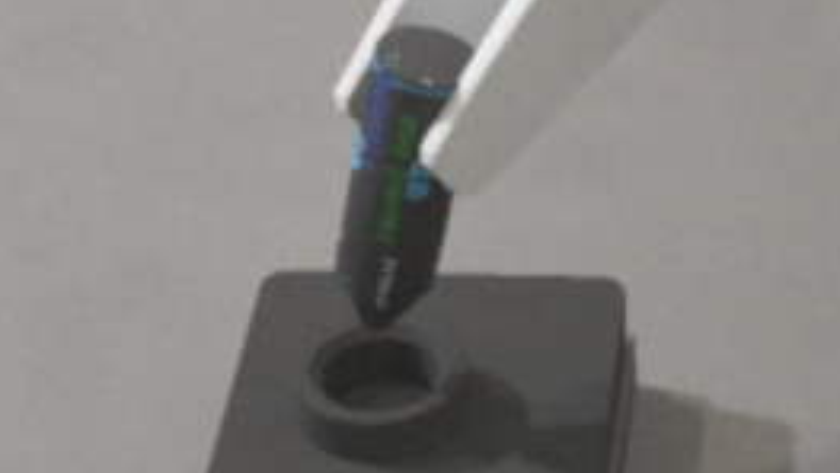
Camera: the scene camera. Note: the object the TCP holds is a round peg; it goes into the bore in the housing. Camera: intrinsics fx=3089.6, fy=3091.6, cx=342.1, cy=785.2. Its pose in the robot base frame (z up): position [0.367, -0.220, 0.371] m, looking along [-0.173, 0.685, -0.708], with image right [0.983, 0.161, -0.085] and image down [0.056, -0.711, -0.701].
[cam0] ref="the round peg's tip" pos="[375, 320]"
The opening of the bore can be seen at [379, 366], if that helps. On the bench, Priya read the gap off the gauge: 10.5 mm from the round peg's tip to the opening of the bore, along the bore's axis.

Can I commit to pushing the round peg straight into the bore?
No. Tilt the round peg's rear end 13.8 degrees left, pivoting on its tip. Then slide it straight in.
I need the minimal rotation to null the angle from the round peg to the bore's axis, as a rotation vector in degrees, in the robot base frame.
[3, -13, 0]
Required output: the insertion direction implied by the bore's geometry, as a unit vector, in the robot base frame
[0.00, 0.00, -1.00]
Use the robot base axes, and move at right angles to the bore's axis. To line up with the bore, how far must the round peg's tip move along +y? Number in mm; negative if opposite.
0.3
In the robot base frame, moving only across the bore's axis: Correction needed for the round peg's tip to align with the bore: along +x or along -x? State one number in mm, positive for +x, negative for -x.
0.0
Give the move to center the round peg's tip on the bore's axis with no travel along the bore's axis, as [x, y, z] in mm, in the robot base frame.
[0.0, 0.3, 0.0]
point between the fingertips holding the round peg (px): [400, 152]
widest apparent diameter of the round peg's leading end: 32 px
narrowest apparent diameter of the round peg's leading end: 19 px
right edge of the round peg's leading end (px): [391, 321]
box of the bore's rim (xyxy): [319, 330, 439, 404]
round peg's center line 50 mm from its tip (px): [424, 73]
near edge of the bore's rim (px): [383, 404]
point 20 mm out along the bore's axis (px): [370, 274]
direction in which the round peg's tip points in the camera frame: [-0.15, 0.70, 0.69]
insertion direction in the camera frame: [0.09, 0.70, 0.71]
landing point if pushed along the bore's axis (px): [379, 367]
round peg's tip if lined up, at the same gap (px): [375, 319]
